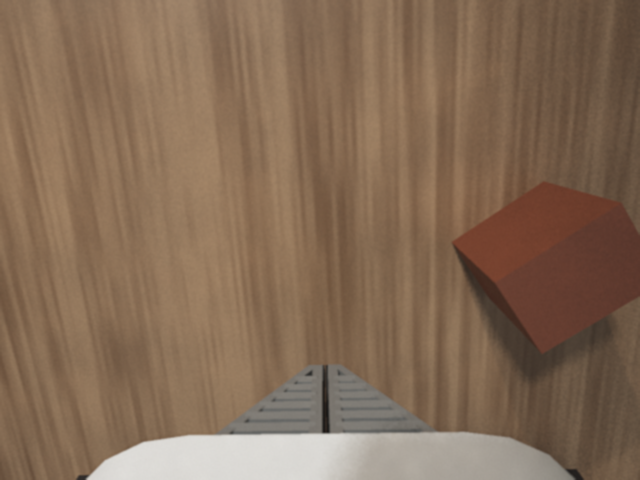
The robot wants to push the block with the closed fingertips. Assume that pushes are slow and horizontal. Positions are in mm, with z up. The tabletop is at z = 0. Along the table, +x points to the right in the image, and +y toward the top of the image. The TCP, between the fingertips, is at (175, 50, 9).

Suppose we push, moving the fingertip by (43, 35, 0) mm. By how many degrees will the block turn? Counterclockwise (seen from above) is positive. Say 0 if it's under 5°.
-15

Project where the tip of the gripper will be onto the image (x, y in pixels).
(484, 255)

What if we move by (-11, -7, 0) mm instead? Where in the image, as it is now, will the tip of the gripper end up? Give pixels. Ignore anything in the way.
(287, 393)

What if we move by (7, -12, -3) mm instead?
(348, 400)

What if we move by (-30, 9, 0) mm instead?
(221, 344)

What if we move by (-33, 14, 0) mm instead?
(210, 328)

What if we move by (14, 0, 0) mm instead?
(371, 371)
